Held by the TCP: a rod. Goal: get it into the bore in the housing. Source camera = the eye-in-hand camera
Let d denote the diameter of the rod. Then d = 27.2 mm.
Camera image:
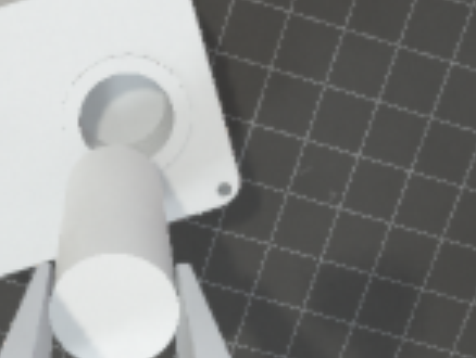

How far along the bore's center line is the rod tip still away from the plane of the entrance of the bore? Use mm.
Hard to tell from this far: probably 1 to 27 mm. A closer look would help.
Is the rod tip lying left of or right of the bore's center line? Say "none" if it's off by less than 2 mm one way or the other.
Left
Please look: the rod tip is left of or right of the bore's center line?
Left
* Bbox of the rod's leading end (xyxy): [66, 145, 161, 234]
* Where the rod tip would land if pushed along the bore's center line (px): (111, 180)
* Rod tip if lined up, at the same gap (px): (129, 128)
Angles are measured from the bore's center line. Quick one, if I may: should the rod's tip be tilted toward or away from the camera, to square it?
Toward
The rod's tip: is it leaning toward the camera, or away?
away
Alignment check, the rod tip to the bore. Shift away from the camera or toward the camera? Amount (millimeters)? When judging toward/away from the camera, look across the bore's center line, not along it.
Toward, 16.7 mm
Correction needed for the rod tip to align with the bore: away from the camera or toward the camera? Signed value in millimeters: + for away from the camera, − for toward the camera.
-16.7
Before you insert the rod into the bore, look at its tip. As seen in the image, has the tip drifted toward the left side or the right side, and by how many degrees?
The right side, 4 degrees
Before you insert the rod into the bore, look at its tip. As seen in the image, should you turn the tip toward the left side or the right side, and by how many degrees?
The left side, 4 degrees
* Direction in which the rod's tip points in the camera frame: [0.00, -0.40, 0.92]
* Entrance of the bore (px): (126, 120)
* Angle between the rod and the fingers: 0°
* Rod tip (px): (114, 190)
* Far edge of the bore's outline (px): (137, 163)
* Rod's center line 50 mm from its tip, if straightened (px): (131, 268)
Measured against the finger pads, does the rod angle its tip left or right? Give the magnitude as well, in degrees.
0°
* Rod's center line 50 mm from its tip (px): (114, 265)
